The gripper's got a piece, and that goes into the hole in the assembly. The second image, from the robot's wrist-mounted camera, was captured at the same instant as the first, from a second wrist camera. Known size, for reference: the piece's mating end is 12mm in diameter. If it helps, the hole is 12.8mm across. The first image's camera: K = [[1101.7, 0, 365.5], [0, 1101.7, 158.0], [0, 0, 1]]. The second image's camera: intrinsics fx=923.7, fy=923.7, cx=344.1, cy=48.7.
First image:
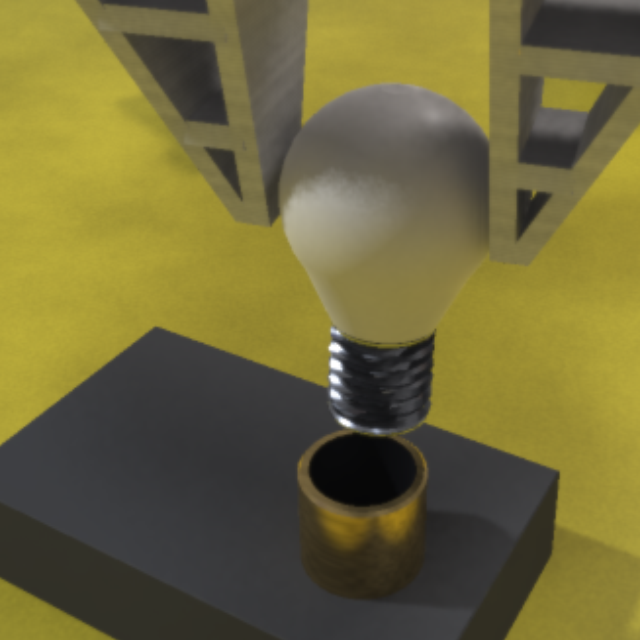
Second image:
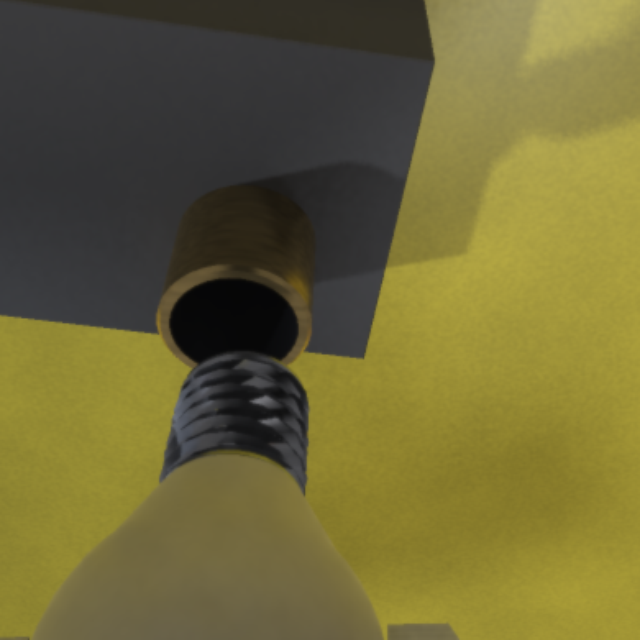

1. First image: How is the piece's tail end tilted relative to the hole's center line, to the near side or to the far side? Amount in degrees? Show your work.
If it were straight, the piece would be seen about 52° from end-on
It's seen about 57° from end-on
Its tail end leans 57 - 52 = 5° to the far side, so its leading end points to the near side
Answer: 5° to the far side
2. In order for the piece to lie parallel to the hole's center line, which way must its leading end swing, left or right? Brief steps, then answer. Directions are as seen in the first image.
Leading end at (378, 408)
30 mm back along its center line: (393, 163)
If it were straight, that would be at (379, 173)
The difference has a component of 13.8 px right
At about 9.67 px/mm, that's 13.8 / 9.67 = 1.4 mm
Its tail end leans asin(1.4 / 30) = 3° that way, so its leading end points left
Answer: right
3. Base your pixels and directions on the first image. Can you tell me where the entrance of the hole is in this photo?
(362, 467)
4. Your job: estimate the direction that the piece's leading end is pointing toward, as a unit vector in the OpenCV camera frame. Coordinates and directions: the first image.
[-0.05, 0.94, 0.35]
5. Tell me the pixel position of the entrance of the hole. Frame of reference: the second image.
(234, 327)
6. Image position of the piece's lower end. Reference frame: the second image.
(243, 399)
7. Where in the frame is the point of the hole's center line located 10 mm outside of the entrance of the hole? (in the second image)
(222, 410)
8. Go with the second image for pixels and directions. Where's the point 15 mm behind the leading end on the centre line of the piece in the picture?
(225, 546)
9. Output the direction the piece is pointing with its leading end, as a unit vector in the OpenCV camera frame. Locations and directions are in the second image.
[-0.01, -0.38, 0.92]
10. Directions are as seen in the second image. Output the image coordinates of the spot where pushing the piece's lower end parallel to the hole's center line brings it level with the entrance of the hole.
(252, 325)
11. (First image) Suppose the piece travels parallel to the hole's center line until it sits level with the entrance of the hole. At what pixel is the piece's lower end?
(377, 470)
